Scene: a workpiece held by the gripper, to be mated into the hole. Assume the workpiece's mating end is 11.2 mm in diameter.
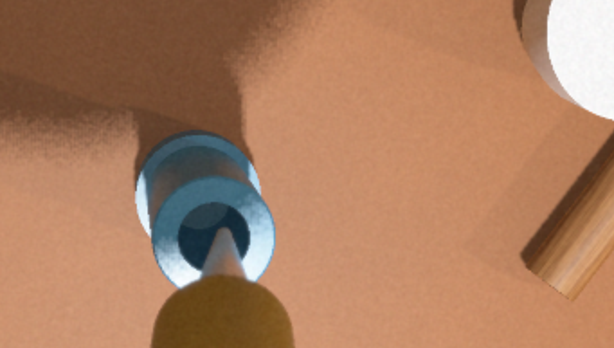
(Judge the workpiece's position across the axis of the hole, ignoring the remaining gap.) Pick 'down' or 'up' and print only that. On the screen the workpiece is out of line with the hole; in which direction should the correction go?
down

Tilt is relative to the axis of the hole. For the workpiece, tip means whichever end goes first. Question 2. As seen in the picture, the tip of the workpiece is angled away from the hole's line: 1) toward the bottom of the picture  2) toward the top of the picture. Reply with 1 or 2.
2

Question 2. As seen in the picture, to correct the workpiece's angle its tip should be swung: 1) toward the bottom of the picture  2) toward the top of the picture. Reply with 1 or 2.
1

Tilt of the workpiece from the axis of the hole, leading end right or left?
Right

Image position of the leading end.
(223, 234)

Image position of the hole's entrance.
(214, 238)

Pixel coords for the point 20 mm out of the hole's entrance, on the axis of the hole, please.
(224, 264)

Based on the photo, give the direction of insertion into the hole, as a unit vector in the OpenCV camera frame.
[-0.11, -0.24, 0.96]

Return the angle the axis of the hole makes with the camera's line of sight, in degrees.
12°

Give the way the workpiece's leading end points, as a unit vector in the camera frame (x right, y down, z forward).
[-0.02, -0.37, 0.93]

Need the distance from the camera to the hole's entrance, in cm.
20.1 cm

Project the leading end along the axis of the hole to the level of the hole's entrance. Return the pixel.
(220, 226)
